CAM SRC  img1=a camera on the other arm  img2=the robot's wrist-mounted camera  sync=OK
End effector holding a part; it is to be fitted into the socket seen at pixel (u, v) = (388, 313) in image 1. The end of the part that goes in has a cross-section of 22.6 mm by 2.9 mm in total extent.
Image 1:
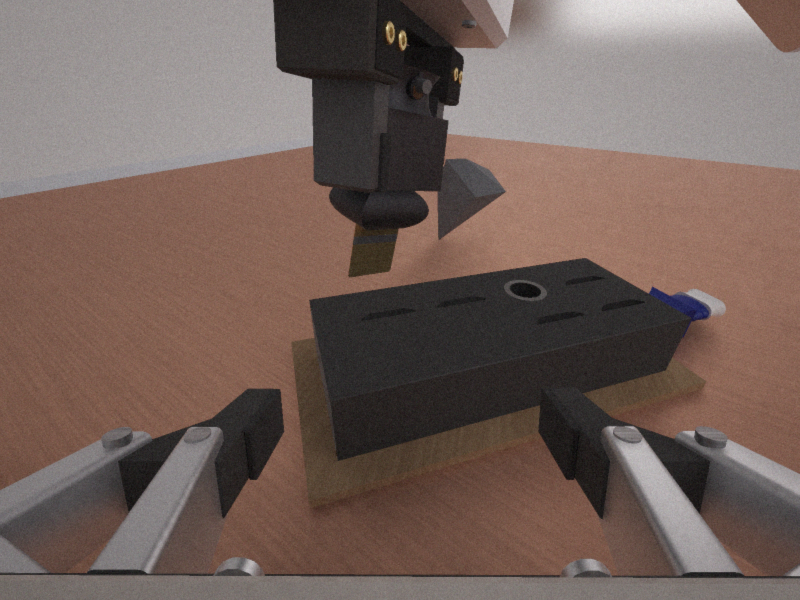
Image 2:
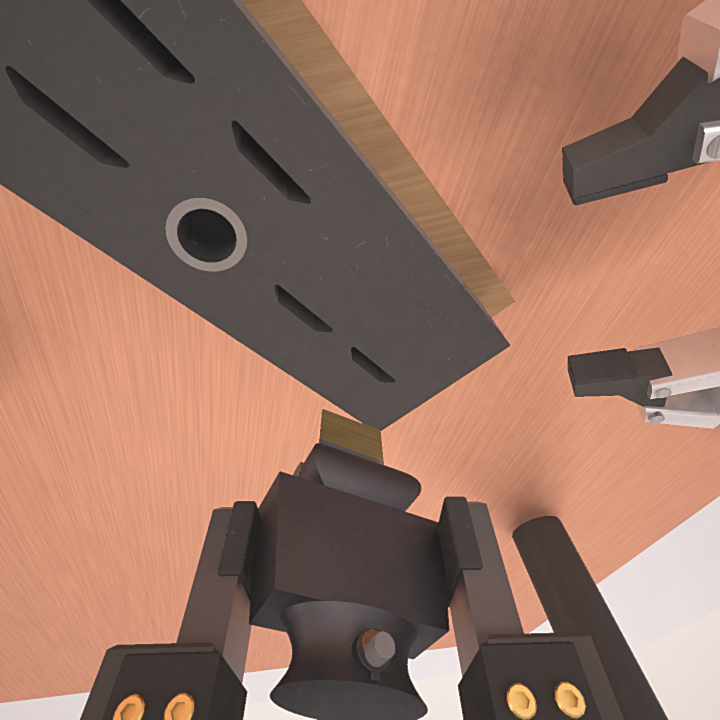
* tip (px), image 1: [368, 273]
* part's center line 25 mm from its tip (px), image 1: [377, 217]
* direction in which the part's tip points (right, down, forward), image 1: [-0.20, 0.87, 0.44]
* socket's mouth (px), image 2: [371, 367]
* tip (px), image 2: [350, 422]
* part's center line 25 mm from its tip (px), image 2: [350, 478]
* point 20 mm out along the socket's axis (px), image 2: [382, 410]
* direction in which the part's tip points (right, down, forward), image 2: [-0.02, -0.53, 0.85]
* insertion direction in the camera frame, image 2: [-0.15, -0.65, 0.75]
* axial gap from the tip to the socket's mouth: 11.8 mm
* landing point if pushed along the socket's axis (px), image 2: [345, 398]
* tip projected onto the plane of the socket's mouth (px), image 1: [369, 296]
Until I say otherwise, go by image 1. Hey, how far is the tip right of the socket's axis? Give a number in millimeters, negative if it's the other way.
-8.1
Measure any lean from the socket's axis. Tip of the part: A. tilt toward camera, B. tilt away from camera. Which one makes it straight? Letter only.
B
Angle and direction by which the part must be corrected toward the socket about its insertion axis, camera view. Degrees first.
22° clockwise
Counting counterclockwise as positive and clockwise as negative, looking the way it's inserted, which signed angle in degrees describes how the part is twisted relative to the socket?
22°
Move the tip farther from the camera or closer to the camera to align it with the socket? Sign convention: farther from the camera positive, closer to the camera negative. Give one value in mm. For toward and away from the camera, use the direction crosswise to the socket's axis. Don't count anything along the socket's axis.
-14.4
